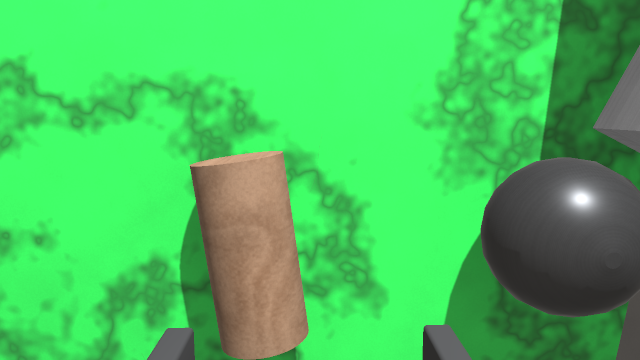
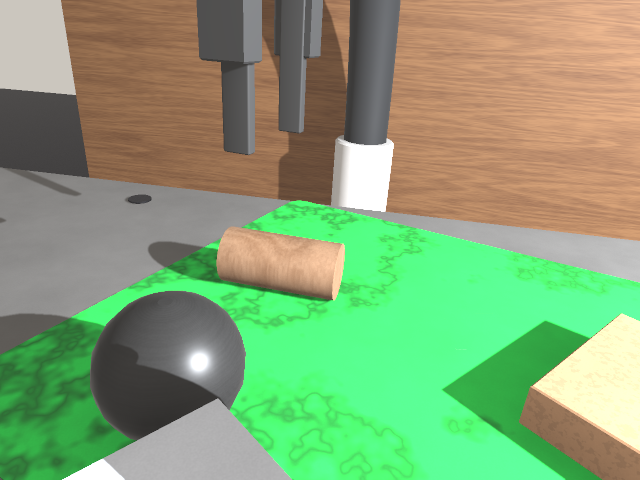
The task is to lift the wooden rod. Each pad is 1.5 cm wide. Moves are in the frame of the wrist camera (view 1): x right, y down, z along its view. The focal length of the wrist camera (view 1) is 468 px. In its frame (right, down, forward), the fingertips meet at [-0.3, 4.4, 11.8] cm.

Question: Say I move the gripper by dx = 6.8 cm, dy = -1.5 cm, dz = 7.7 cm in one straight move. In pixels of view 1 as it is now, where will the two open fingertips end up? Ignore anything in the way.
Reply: [408, 249] and [544, 248]

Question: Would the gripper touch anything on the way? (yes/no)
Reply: yes

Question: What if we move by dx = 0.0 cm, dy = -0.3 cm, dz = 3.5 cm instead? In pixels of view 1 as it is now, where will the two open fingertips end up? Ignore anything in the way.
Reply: [223, 307] and [398, 305]

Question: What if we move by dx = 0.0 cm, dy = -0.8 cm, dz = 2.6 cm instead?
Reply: [218, 296] and [403, 294]

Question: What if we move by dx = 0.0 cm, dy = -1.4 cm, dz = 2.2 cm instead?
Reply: [215, 281] and [405, 279]

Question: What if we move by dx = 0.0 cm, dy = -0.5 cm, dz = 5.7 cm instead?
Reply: [236, 285] and [388, 284]

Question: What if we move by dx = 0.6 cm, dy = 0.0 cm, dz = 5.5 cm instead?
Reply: [252, 299] and [406, 297]
